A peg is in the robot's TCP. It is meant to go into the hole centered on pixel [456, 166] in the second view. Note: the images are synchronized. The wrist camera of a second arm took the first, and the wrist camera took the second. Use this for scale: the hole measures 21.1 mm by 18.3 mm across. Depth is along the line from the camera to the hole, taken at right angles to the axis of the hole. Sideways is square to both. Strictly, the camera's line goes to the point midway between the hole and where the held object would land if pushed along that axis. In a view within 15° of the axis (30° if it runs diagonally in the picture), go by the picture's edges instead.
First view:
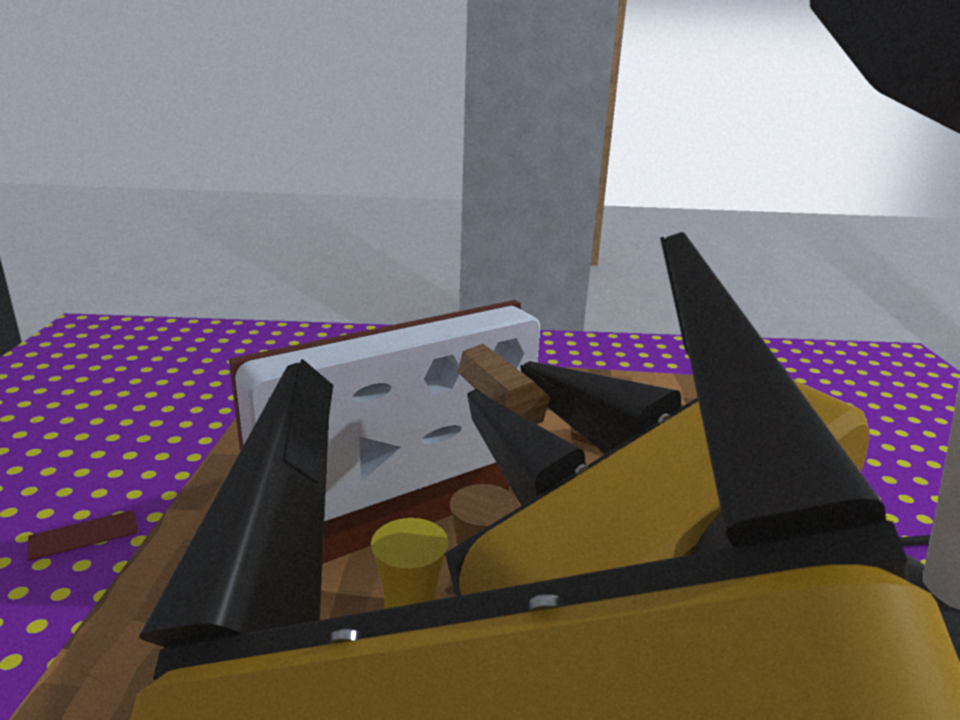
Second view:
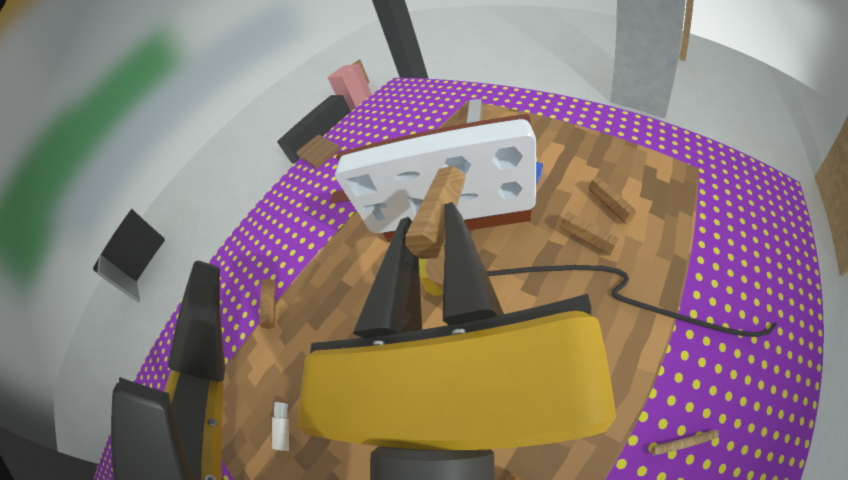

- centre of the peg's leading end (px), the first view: x=477, y=364
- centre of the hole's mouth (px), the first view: x=443, y=374
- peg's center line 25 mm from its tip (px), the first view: x=497, y=381
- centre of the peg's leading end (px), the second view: x=451, y=178
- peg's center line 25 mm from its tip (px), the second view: x=439, y=205
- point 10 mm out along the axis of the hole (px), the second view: x=457, y=176
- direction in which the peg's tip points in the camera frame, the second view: [0.29, -0.71, 0.64]
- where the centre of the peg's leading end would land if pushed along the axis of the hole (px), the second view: x=449, y=147
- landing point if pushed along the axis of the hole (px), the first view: x=440, y=339

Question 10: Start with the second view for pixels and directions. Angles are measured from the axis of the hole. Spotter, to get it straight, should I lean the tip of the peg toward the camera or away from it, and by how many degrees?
Toward the camera, 8°

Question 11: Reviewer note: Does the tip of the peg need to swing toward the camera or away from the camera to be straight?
The tip needs to swing 8° toward the camera.

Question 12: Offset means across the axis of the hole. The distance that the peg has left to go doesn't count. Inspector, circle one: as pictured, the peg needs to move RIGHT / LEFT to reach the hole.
Right

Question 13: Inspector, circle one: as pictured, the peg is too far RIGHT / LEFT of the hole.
Left

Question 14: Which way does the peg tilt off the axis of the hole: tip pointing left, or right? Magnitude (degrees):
17 deg right

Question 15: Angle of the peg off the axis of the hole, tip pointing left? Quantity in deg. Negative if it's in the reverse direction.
-17

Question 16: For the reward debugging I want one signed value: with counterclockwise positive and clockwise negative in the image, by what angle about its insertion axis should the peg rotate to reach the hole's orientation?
-13°

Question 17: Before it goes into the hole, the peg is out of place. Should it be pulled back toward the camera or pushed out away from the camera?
Pushed out

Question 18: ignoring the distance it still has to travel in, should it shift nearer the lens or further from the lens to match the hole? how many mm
further from the lens, 18 mm
